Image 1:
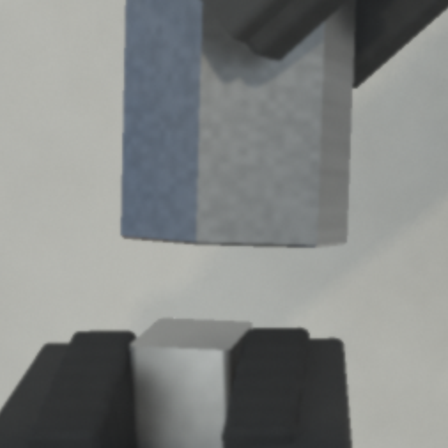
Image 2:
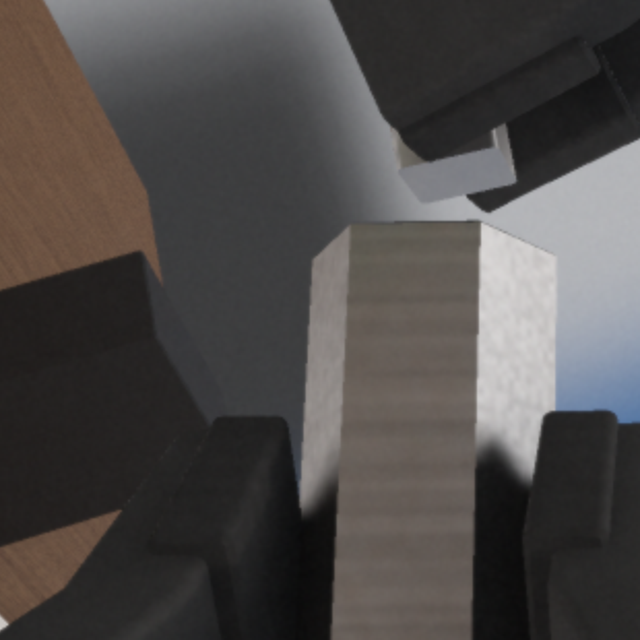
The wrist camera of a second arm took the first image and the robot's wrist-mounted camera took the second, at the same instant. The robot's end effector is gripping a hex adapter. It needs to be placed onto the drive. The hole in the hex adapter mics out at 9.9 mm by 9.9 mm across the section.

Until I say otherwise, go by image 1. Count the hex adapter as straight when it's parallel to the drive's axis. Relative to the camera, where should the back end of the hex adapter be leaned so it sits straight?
Toward the camera
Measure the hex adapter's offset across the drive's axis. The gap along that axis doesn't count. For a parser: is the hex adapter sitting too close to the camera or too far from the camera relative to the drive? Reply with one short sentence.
It is too far from the camera.
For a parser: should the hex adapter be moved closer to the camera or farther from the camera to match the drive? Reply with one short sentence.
It should be moved closer to the camera.
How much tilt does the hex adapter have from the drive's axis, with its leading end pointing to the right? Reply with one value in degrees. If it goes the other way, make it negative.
-3
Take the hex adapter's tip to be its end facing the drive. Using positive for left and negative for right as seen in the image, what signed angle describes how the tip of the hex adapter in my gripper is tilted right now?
3°
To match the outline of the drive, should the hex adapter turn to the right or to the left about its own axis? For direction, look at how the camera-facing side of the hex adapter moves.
Right
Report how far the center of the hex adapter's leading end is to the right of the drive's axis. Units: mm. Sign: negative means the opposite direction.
4.4
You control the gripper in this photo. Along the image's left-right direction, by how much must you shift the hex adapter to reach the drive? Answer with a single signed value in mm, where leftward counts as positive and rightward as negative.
+4.4 mm
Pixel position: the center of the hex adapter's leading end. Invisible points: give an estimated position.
x=237, y=242
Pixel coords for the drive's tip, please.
x=193, y=333
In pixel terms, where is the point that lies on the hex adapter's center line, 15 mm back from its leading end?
x=241, y=83
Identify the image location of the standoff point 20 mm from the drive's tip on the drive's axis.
x=184, y=124
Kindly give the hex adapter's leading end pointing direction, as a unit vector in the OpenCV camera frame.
[-0.04, 1.00, 0.08]
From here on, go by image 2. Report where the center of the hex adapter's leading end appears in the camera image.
x=434, y=255
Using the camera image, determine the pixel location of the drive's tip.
x=458, y=176
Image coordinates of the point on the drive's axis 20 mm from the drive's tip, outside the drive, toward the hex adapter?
x=496, y=379
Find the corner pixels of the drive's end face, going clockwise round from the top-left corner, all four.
x=395, y=169, x=498, y=146, x=517, y=182, x=421, y=204
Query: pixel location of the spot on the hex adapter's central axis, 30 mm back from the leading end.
x=424, y=592
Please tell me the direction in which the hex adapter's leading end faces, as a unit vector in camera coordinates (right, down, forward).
[-0.02, -0.96, 0.27]
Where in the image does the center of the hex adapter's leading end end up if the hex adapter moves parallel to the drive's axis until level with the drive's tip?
x=419, y=168
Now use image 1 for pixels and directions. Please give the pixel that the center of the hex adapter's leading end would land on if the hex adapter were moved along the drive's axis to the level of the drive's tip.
x=239, y=327
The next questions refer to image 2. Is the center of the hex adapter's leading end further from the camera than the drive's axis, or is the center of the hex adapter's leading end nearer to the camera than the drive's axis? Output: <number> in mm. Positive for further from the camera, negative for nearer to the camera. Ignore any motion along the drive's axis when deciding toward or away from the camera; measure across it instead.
-3.3
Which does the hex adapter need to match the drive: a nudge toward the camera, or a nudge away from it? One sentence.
It needs a nudge away from the camera.
